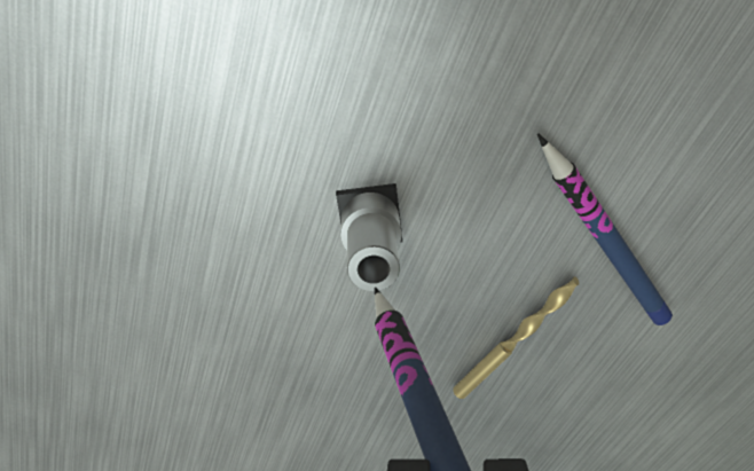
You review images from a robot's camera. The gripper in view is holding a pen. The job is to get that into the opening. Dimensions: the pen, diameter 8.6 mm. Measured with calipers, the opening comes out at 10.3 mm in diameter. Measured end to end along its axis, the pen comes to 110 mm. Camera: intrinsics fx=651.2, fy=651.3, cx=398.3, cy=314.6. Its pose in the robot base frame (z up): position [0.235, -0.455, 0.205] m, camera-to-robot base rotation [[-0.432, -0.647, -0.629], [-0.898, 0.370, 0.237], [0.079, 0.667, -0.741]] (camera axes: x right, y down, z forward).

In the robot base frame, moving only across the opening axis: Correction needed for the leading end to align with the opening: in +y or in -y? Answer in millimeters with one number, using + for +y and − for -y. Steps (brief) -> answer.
Move right ≈ -0.2 mm, along [-0.41, -0.91, 0.01]
Move away from the camera ≈ -3.5 mm, along [-0.90, 0.41, 0.14]
y: -0.2 × -0.91 + -3.5 × 0.41 = -1.3 mm
=> -1.3
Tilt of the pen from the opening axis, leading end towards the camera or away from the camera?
Towards
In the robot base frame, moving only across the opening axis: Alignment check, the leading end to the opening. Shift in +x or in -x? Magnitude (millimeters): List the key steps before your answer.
Move right ≈ -0.2 mm, along [-0.41, -0.91, 0.01]
Move away from the camera ≈ -3.5 mm, along [-0.90, 0.41, 0.14]
x: -0.2 × -0.41 + -3.5 × -0.9 = 3.2 mm
=> 3.2 mm +x
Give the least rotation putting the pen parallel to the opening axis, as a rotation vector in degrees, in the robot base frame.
[-9, 7, 1]
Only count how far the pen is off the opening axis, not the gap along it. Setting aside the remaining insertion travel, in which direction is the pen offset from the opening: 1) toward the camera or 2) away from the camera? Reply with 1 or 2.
2
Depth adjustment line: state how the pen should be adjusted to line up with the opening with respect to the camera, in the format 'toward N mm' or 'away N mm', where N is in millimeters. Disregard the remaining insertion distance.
toward 3.5 mm
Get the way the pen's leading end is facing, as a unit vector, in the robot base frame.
[-0.01, 0.20, -0.98]
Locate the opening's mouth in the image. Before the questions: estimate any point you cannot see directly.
[373, 269]
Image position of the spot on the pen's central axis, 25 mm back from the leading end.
[395, 336]
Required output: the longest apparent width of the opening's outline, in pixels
33
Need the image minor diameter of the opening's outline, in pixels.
28
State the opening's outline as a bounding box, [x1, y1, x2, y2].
[357, 255, 390, 283]
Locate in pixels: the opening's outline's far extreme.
[374, 283]
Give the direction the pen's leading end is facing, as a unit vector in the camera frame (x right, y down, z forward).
[-0.25, -0.57, 0.78]
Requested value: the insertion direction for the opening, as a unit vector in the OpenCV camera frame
[-0.07, -0.56, 0.83]
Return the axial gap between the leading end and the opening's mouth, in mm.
5.3
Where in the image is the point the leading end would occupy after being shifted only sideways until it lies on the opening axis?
[374, 278]
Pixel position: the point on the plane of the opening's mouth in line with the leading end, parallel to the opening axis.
[374, 279]
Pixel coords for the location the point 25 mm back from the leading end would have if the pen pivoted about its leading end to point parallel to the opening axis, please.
[378, 335]
